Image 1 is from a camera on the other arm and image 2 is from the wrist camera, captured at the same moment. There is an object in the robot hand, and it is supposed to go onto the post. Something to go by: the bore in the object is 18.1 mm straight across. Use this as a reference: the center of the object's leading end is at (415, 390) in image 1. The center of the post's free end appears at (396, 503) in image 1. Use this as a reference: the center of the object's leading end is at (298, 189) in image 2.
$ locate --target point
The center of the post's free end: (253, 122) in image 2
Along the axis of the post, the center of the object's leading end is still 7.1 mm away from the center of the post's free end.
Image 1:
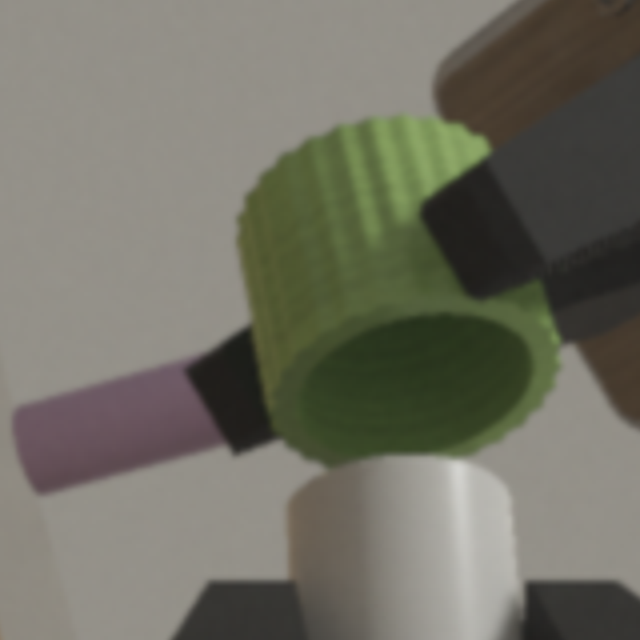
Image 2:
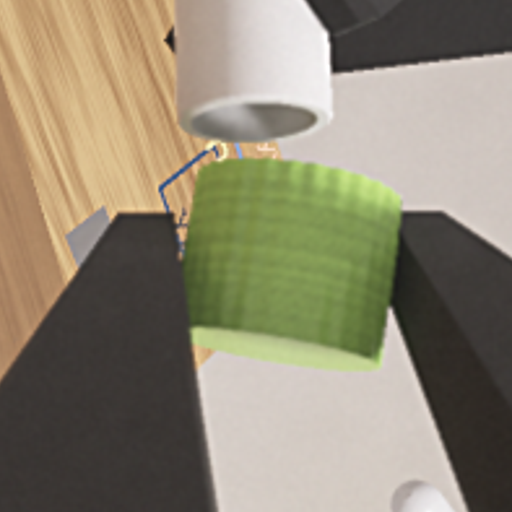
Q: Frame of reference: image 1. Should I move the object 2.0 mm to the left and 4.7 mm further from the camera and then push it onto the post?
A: Not yet. Tilt the object's tail end 8° to the right and 7° nearer to the camera, pivoting on its leading end. Then make that move, and slide it straight on.
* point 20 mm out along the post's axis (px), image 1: (381, 280)
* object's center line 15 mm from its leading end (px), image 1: (378, 242)
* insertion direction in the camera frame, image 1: [0.01, 0.91, -0.42]
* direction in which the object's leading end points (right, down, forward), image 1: [0.12, 0.83, -0.54]
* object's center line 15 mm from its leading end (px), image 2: (277, 324)
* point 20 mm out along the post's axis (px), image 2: (260, 304)
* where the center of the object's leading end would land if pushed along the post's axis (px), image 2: (295, 127)
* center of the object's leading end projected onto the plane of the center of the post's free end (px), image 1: (421, 474)
